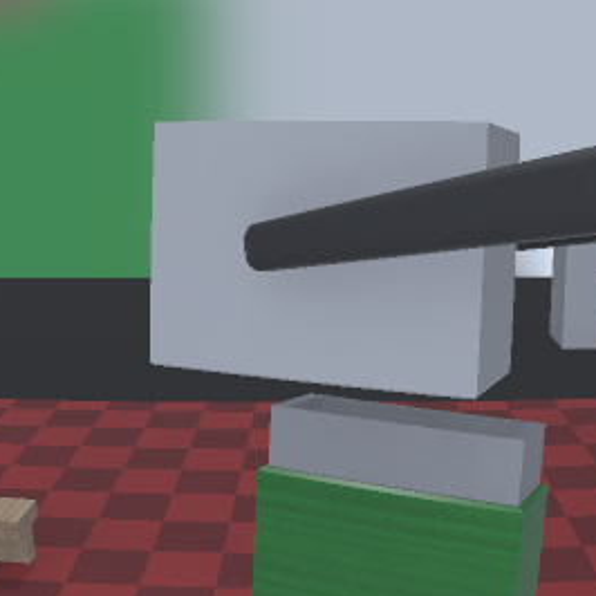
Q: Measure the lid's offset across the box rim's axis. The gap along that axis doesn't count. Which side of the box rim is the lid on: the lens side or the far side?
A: the lens side
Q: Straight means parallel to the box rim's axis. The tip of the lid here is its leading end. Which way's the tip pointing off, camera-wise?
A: Away from the camera.
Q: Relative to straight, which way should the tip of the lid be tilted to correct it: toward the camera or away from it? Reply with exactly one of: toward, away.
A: toward
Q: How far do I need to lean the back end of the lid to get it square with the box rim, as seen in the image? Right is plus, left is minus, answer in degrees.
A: 2°
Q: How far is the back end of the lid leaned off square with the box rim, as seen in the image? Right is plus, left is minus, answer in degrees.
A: -2°
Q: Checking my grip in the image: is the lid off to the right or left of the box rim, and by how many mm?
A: Left, 10.0 mm
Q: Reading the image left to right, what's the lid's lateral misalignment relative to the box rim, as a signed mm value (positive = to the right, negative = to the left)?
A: -10.0 mm
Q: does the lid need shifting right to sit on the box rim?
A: yes
